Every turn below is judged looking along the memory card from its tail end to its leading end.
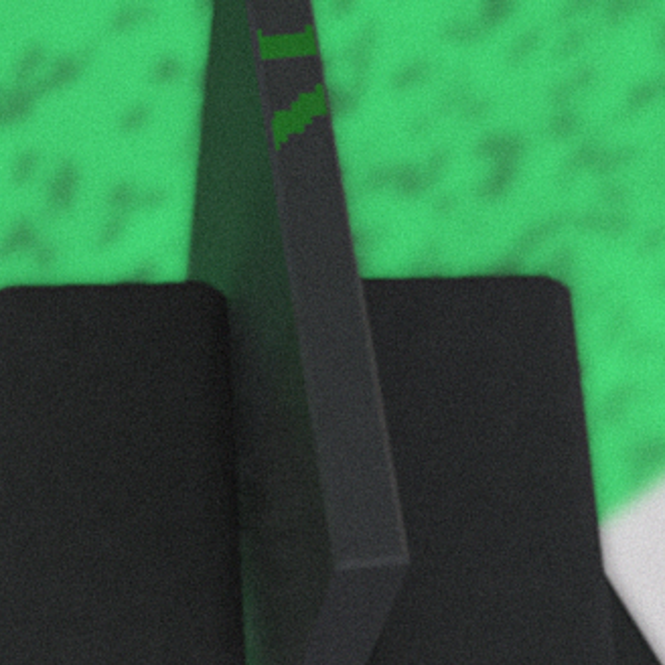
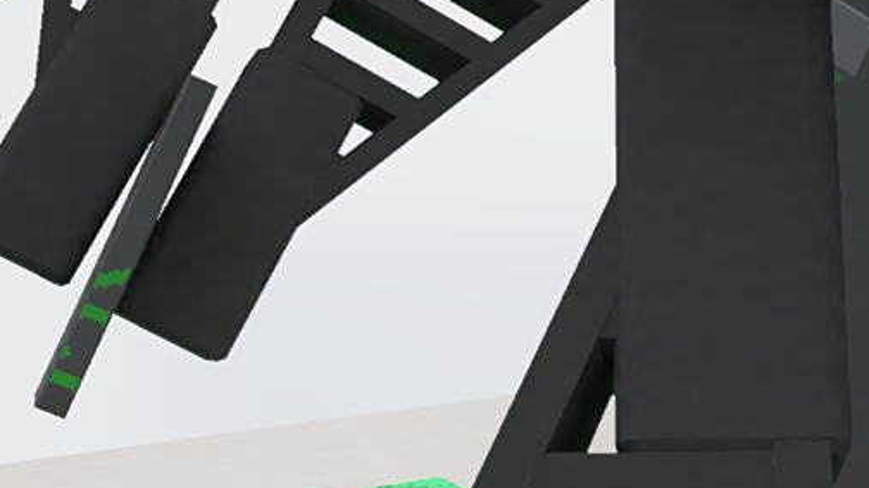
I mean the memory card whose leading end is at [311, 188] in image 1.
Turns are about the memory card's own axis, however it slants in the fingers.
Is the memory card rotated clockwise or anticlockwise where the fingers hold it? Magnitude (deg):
5 deg clockwise
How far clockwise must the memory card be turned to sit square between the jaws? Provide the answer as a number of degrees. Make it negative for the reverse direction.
-5
